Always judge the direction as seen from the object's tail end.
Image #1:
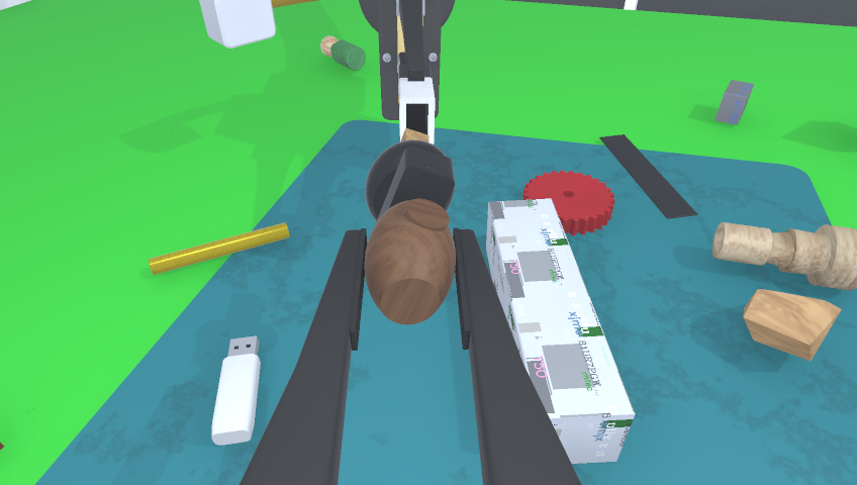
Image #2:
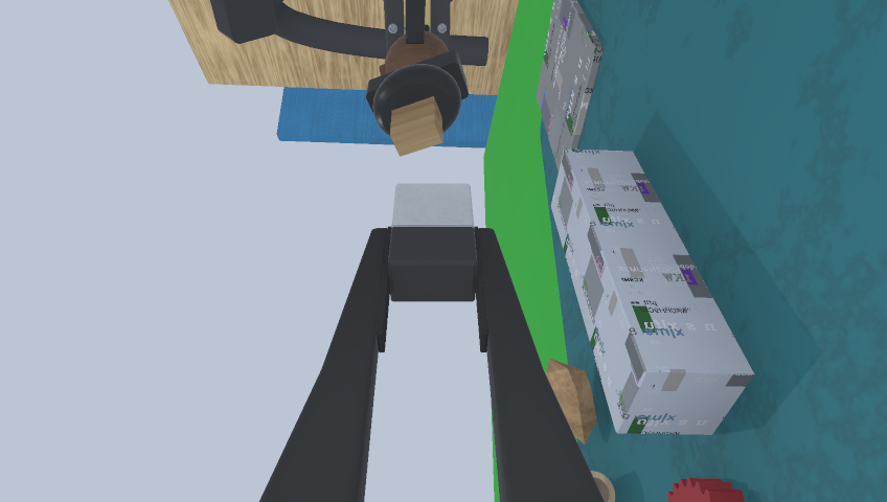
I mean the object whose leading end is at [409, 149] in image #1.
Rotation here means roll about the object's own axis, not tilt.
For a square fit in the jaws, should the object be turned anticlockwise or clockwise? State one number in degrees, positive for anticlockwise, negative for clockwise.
+19.8
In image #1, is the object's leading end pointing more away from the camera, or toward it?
away
